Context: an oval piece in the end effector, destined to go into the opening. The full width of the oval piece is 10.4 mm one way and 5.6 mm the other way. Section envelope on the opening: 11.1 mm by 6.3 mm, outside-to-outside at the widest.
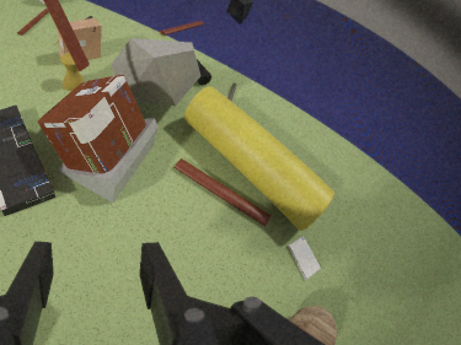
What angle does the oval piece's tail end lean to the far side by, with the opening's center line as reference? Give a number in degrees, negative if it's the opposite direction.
-2
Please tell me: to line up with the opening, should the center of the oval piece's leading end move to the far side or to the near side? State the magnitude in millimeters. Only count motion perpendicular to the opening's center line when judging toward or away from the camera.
Hard to tell from this view: somewhere between 10 mm to the near side and 2 mm to the far side. A closer look or another angle would help.
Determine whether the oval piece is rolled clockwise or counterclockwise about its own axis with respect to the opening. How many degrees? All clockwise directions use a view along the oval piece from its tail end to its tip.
Hard to tell from this view: probably between 23 deg clockwise and 13 deg counterclockwise. I'd look again from closer, or from another side.
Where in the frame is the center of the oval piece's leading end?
[84, 67]
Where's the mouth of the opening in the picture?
[92, 90]
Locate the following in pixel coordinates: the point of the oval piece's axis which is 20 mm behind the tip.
[70, 40]
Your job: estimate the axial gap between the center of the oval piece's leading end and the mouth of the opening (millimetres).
16 mm
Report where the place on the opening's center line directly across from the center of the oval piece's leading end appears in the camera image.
[81, 69]
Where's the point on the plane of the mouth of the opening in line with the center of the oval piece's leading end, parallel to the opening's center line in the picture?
[94, 88]
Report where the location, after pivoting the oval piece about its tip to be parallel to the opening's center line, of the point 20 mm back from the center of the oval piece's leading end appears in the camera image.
[70, 40]
